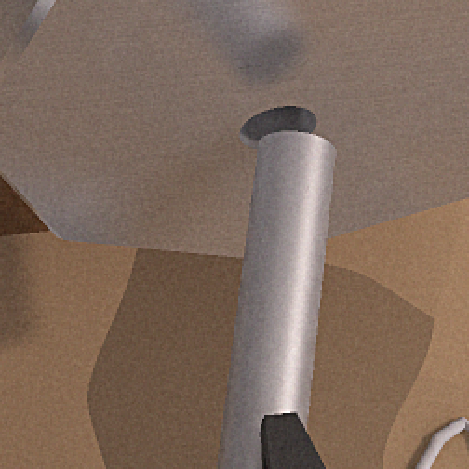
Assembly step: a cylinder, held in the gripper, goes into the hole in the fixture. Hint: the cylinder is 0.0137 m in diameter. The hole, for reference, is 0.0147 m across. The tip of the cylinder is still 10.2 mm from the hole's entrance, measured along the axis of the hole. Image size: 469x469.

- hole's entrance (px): (277, 128)
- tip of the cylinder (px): (296, 148)
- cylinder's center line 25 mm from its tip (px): (281, 278)
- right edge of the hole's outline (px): (316, 119)
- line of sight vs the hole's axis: 58.6°
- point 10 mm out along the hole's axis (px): (289, 173)
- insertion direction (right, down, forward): [-0.10, -0.83, 0.55]
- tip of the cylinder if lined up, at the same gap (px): (289, 174)
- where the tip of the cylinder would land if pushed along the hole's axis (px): (284, 101)
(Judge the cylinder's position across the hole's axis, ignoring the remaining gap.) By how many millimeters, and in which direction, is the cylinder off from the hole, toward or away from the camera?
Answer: 8.5 mm toward the camera
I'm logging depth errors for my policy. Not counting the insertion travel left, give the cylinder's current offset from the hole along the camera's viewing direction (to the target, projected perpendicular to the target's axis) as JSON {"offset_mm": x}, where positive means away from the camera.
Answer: {"offset_mm": -8.5}
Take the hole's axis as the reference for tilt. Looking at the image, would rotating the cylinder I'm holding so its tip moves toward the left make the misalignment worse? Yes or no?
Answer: No
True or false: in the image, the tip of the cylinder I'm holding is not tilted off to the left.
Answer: True
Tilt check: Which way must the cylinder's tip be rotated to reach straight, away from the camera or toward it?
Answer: The tip must be rotated 3.6° away from the camera.
